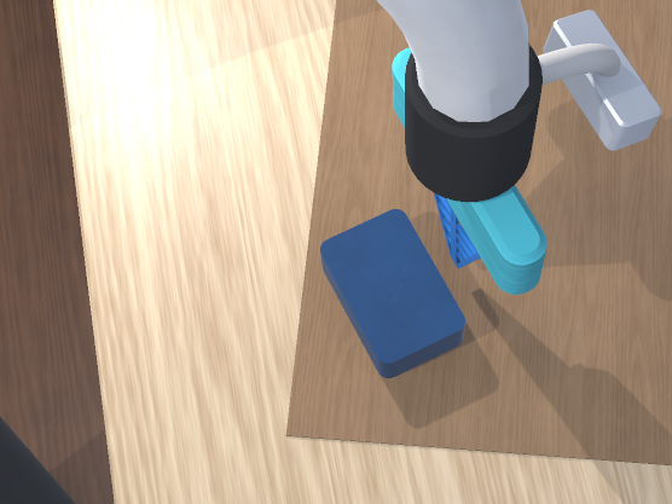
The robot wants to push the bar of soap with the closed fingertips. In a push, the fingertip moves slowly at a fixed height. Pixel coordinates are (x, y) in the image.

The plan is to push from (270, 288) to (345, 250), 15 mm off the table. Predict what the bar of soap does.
It slides, and turns clockwise by about 15° (seen from above).
